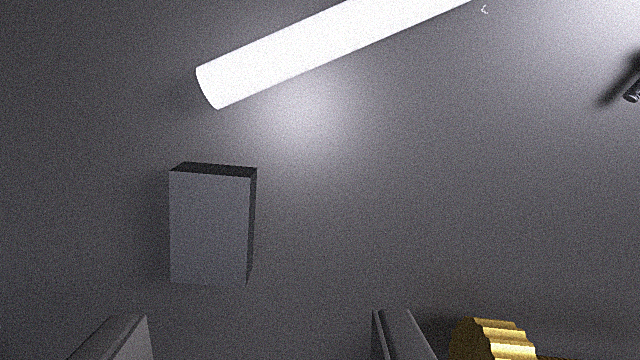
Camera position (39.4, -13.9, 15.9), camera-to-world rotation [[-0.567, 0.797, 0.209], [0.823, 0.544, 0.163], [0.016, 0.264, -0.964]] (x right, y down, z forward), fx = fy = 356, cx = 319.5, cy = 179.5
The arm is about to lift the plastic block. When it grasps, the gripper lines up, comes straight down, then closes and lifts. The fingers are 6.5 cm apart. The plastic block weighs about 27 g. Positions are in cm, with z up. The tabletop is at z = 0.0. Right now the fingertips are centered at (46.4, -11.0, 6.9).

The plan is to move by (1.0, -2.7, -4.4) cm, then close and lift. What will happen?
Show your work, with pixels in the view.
Open fingertips: (128, 252) and (287, 249)
Their height above the table: 2.5 cm
Way in: clear.
Between the pads: nothing. They close 0.7 cm short of it.
Answer: The fingers miss it, and close on air.

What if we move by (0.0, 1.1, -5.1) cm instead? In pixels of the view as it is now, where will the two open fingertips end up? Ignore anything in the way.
(225, 273) and (373, 270)
